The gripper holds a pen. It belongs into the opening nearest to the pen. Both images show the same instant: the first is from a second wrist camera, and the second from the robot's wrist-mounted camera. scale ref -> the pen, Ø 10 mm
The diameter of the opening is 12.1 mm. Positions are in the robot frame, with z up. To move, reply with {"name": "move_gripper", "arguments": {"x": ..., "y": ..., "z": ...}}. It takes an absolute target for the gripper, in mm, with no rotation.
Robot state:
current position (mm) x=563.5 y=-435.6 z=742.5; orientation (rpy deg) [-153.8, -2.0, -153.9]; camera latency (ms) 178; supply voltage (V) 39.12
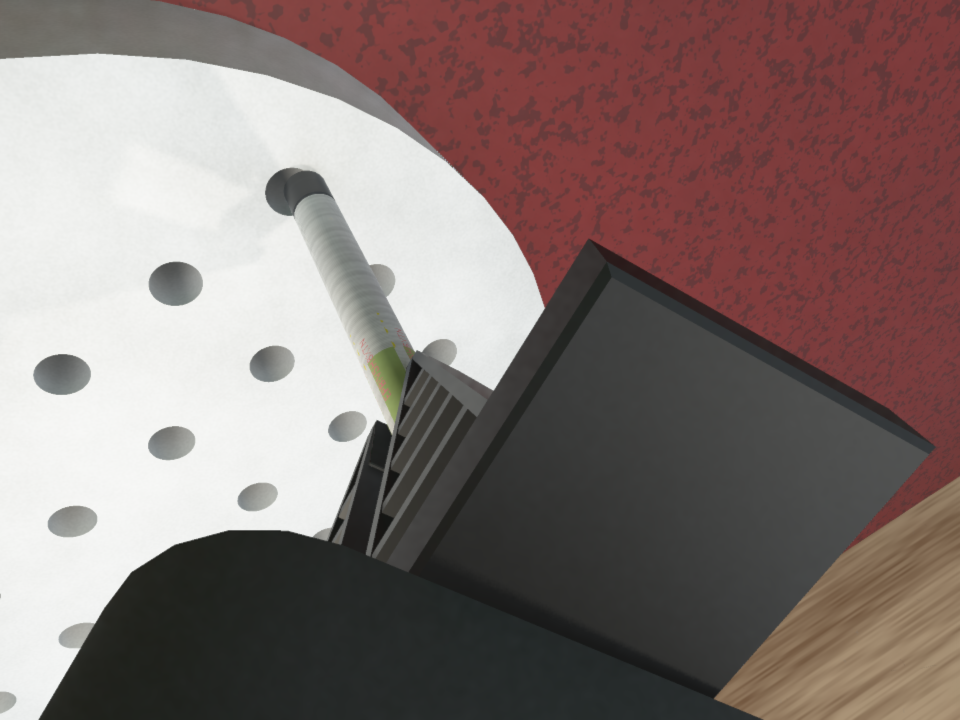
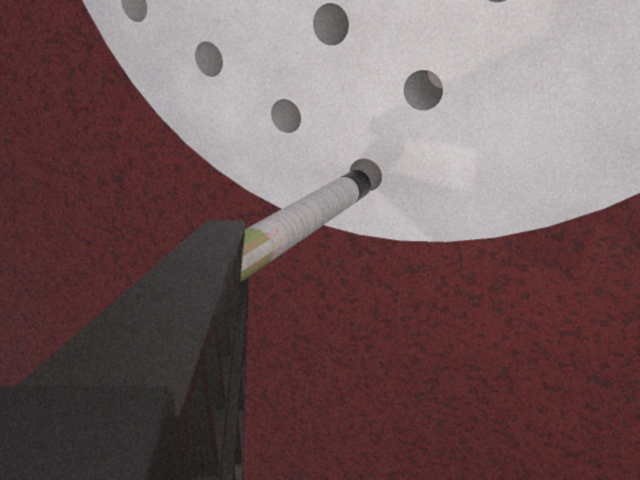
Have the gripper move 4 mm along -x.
{"name": "move_gripper", "arguments": {"x": 559.5, "y": -435.6, "z": 742.5}}
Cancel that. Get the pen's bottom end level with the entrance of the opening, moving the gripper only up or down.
{"name": "move_gripper", "arguments": {"x": 563.5, "y": -435.6, "z": 740.8}}
